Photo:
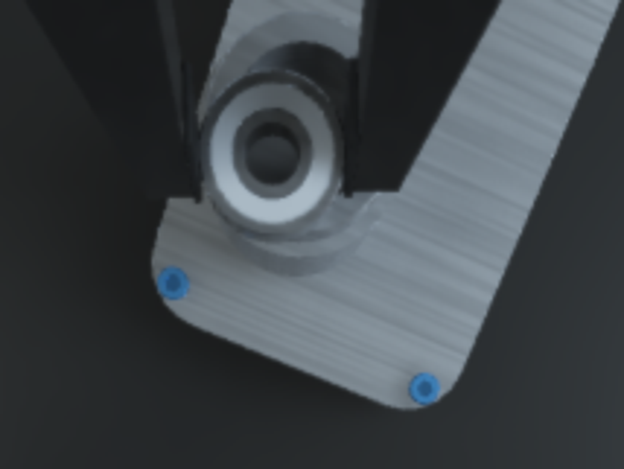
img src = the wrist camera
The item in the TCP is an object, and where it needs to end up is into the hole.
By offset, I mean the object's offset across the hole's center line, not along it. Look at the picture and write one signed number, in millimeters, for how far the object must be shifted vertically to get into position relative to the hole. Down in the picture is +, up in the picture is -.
-5 mm

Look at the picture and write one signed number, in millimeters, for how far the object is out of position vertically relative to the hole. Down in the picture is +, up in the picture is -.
+5 mm

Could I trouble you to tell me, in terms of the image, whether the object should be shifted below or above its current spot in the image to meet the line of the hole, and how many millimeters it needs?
Above, 5 mm

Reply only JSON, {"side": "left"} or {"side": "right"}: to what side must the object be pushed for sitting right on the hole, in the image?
{"side": "right"}

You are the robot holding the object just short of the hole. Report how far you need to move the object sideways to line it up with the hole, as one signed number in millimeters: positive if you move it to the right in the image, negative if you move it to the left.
+4 mm
